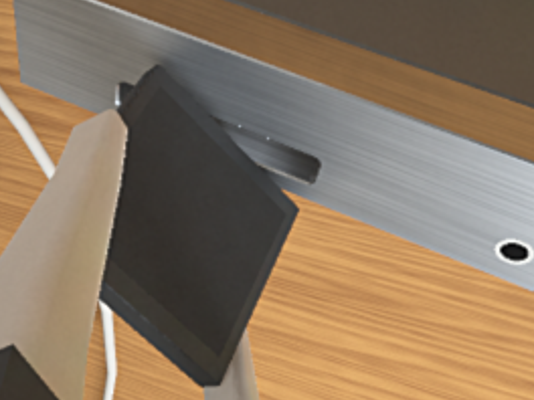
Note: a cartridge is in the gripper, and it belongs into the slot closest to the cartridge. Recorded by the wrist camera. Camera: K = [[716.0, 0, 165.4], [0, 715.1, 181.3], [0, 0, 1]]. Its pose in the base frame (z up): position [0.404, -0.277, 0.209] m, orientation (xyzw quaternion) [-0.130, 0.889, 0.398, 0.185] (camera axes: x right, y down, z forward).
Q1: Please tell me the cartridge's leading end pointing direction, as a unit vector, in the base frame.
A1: [0.01, -0.04, -1.00]
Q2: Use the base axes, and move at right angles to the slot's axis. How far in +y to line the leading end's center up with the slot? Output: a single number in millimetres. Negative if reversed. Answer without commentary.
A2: -0.3
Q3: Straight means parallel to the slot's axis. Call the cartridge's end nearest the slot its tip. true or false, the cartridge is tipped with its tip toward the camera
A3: true
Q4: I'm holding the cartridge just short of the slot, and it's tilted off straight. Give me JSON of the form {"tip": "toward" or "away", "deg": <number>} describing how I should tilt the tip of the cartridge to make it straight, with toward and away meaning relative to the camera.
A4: {"tip": "away", "deg": 2}
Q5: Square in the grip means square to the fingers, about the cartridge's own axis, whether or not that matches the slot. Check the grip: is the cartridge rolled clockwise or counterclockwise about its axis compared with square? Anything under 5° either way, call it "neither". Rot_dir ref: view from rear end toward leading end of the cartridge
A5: counterclockwise
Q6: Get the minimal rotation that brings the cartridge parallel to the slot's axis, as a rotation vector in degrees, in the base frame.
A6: [2, 0, 0]
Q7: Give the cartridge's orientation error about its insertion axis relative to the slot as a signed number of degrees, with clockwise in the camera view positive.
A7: 36°
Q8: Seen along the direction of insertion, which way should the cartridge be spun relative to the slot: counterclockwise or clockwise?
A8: It should be spun counterclockwise.
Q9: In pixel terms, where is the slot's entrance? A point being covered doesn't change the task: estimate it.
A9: (213, 132)
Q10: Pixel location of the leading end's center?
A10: (224, 143)
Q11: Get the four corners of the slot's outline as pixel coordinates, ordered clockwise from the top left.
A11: (118, 80), (321, 160), (312, 185), (117, 107)
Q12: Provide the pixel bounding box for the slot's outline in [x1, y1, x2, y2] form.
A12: [117, 80, 321, 185]
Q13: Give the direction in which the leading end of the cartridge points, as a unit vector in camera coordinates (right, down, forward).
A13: [0.43, -0.69, 0.58]
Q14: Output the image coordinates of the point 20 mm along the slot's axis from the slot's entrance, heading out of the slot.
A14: (180, 184)
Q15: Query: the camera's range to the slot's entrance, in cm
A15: 18.3 cm
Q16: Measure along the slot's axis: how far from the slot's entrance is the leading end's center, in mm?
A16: 2.1 mm
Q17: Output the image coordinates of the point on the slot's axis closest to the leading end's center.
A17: (210, 137)
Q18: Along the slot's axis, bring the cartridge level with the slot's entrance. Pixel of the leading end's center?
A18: (227, 138)
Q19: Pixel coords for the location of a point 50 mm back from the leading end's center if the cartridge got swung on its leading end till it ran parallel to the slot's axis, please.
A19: (132, 293)
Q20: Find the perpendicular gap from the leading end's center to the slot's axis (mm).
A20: 3.7 mm
